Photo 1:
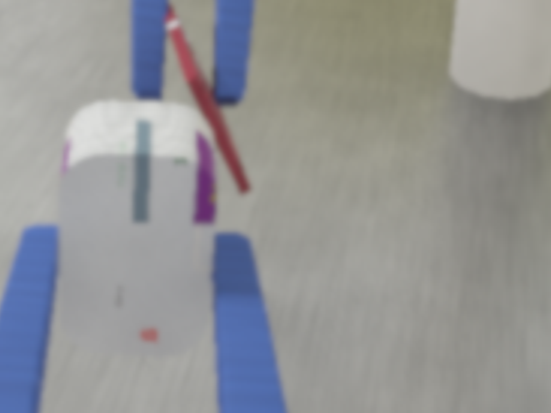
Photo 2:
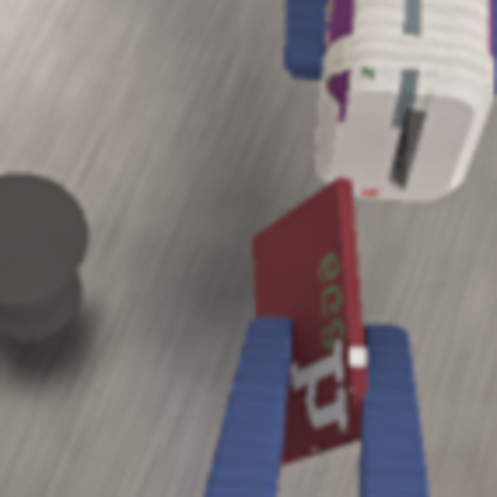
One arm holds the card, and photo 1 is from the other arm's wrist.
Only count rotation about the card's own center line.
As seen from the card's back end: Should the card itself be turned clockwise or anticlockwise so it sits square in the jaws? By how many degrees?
28.7 degrees anticlockwise

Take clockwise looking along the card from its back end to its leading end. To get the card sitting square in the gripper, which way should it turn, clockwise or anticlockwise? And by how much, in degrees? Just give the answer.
28.7 degrees anticlockwise

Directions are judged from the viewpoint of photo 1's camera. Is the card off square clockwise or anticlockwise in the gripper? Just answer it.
Anticlockwise

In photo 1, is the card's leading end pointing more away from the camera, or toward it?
Toward
